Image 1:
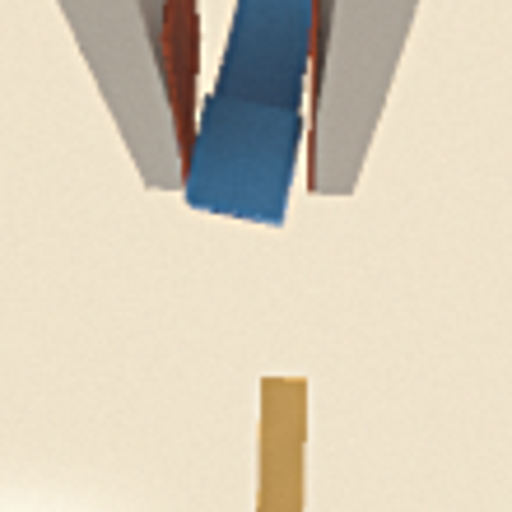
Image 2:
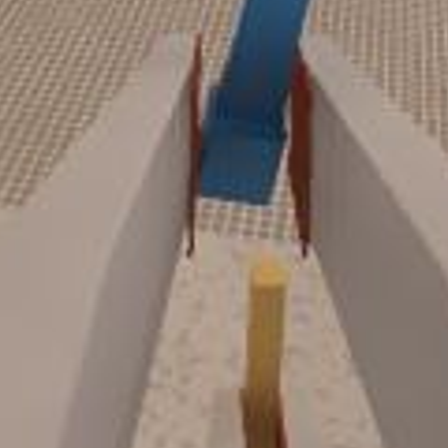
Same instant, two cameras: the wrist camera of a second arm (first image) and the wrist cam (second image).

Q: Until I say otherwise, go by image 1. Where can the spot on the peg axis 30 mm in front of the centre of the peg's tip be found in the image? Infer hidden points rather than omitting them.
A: (292, 132)
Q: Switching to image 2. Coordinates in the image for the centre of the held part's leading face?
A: (231, 176)
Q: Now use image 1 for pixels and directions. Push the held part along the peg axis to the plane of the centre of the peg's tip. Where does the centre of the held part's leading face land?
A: (229, 375)
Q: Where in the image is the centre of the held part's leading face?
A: (234, 215)
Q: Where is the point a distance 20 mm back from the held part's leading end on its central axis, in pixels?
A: (267, 53)
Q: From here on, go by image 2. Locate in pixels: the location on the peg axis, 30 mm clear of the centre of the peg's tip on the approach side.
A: (276, 125)
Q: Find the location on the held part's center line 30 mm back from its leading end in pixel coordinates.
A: (270, 20)
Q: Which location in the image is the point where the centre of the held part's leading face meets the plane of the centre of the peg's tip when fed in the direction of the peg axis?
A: (227, 271)
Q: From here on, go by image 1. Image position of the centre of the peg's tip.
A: (284, 377)
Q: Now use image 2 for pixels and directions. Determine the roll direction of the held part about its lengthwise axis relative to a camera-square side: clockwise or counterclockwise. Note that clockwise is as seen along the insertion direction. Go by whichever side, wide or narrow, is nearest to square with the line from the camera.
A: counterclockwise
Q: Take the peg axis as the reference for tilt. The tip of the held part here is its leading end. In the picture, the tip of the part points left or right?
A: left
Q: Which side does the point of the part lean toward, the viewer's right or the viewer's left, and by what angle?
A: The viewer's left, 10°
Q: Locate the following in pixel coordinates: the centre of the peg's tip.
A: (268, 272)
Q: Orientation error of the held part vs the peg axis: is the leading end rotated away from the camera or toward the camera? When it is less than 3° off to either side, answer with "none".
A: none
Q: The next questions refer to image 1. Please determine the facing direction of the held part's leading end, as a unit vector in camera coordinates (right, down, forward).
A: [-0.20, 0.98, 0.05]
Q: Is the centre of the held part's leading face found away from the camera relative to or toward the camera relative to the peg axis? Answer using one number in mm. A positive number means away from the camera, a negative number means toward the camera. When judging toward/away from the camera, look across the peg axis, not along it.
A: 0.4
